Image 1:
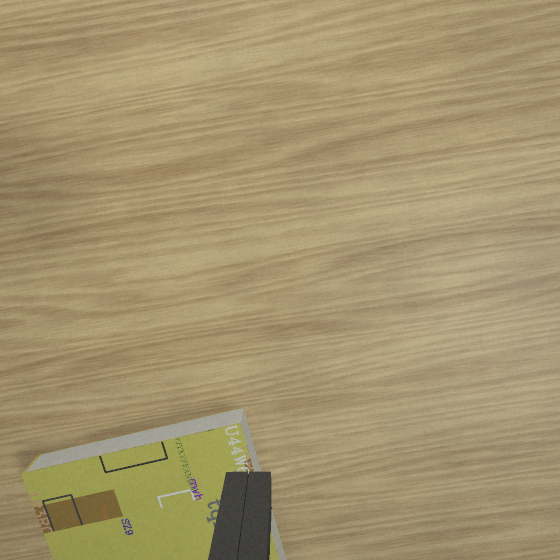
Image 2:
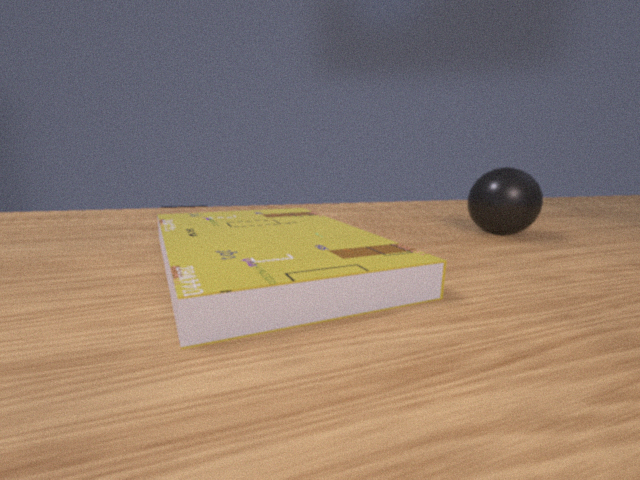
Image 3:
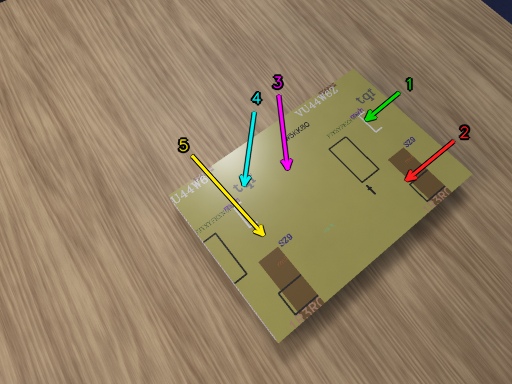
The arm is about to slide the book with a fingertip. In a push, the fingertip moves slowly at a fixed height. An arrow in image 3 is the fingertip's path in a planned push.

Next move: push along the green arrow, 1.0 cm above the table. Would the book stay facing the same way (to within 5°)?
Yes

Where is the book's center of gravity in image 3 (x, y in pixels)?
(319, 189)
